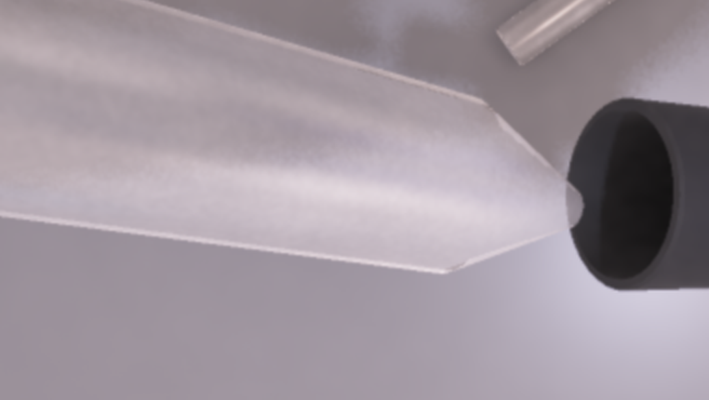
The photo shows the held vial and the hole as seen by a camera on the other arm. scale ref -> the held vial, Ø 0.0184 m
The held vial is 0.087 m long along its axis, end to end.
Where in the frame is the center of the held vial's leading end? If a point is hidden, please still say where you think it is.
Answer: (569,208)
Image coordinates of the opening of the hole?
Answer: (617,193)
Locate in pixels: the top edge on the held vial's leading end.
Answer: (571,188)
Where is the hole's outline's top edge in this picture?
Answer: (619,108)
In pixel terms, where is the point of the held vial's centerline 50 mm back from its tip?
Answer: (97,108)
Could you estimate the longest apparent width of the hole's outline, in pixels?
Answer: 171 px
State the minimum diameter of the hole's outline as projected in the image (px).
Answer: 103 px
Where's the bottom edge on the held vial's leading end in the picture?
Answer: (566,228)
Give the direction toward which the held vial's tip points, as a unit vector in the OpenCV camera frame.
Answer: [0.79, 0.21, 0.58]
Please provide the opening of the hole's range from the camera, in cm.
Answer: 9.5 cm
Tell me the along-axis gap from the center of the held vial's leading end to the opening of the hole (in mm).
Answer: 6.0 mm
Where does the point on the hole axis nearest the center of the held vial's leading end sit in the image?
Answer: (574,191)
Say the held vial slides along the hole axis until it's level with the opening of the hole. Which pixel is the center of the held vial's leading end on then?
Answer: (611,209)
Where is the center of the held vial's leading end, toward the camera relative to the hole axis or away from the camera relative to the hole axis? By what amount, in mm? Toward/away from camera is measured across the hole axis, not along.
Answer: Away, 1.0 mm
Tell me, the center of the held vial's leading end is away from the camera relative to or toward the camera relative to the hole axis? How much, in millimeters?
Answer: Away, 1.0 mm
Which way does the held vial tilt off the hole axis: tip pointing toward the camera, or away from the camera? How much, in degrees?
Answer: Away, 8°
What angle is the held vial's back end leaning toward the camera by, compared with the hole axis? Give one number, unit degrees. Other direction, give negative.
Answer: 8
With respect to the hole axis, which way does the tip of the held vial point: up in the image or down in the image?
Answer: Down
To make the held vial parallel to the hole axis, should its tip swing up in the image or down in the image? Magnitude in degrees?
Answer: Up, 8°
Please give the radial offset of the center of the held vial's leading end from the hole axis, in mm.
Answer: 2.1 mm
